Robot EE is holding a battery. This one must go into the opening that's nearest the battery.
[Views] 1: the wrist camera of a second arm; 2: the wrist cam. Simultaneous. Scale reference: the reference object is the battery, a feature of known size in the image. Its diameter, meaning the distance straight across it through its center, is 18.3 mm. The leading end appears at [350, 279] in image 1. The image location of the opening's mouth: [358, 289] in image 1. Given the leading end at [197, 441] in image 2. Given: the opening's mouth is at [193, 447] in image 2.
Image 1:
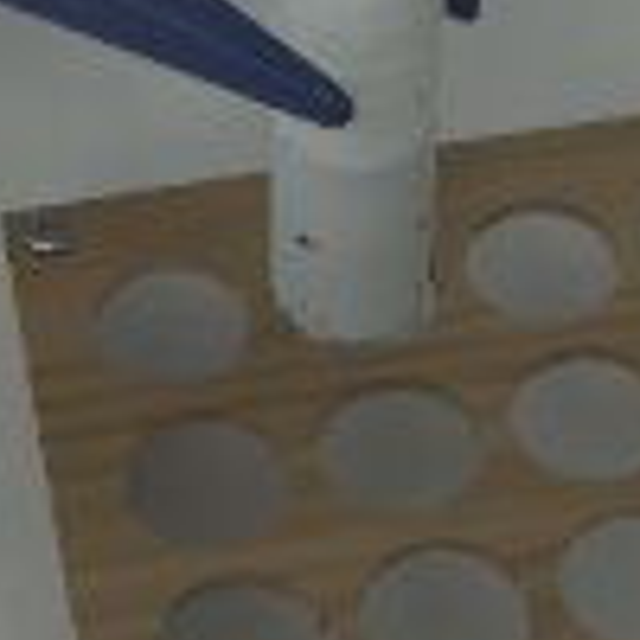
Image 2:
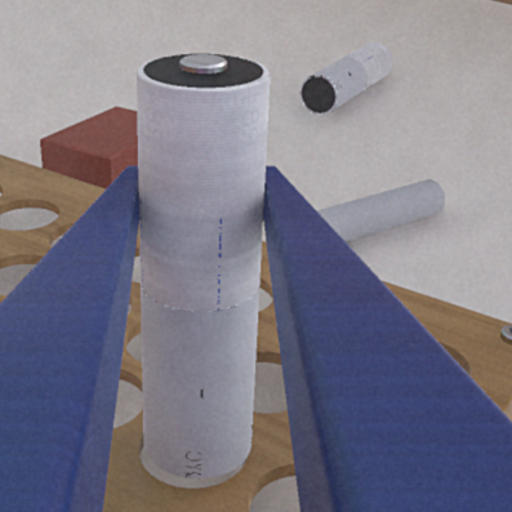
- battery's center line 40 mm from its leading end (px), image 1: [355, 57]
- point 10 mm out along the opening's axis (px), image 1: [359, 237]
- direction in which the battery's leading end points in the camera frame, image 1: [-0.04, 0.52, 0.85]
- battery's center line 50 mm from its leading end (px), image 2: [201, 170]
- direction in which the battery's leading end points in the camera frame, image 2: [-0.01, 0.91, 0.42]
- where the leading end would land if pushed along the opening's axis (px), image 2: [197, 450]
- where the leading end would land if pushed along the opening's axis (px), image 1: [350, 289]

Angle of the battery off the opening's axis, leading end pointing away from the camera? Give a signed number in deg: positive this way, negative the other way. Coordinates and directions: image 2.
-0.8

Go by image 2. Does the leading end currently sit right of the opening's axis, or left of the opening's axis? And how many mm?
right, 0.7 mm

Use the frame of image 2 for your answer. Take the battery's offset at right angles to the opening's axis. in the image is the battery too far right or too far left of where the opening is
too far right

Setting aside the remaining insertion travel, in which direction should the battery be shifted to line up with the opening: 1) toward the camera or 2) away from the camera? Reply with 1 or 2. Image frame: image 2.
2

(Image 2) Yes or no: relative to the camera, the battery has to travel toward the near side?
No

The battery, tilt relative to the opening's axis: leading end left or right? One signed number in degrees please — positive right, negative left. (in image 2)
-0.8
